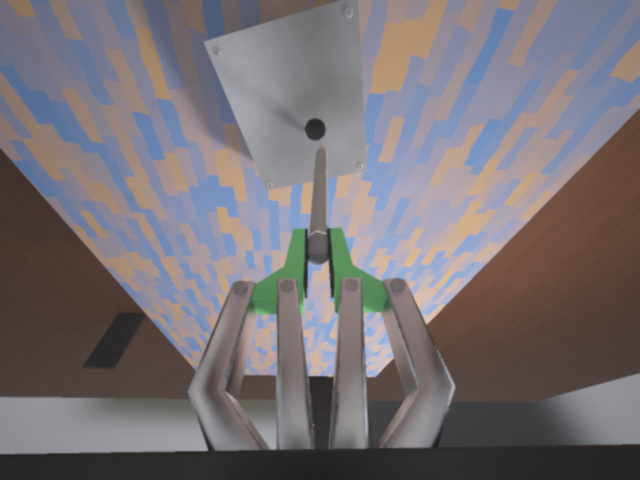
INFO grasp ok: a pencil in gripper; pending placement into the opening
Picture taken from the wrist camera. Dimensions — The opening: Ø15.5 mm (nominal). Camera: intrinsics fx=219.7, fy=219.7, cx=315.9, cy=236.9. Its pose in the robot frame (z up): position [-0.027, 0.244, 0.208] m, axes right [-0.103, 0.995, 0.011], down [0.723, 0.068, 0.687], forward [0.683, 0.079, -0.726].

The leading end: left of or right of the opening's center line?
right

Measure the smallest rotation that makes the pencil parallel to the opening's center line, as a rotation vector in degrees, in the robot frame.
[-2, -2, 0]

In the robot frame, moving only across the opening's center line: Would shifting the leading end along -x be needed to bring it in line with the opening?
yes

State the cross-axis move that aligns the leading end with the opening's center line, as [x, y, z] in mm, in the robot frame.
[-8.5, -6.2, 0.0]

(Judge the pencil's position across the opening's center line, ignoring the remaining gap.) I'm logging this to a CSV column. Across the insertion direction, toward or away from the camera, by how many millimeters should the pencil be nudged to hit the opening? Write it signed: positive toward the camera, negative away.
9.4

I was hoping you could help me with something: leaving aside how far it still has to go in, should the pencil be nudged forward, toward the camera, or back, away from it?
forward

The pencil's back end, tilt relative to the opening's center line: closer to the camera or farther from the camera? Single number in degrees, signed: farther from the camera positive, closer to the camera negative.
2

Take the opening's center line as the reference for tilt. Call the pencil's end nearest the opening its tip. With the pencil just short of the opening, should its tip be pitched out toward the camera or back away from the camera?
Back away from the camera
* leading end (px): (322, 143)
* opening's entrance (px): (315, 130)
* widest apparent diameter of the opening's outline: 22 px
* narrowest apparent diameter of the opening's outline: 21 px
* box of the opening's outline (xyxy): [304, 118, 325, 140]
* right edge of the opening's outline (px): (325, 129)
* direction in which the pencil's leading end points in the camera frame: [0.03, -0.71, 0.70]
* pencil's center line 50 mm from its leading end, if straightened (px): (324, 175)
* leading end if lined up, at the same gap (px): (315, 131)
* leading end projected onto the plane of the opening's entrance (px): (322, 142)
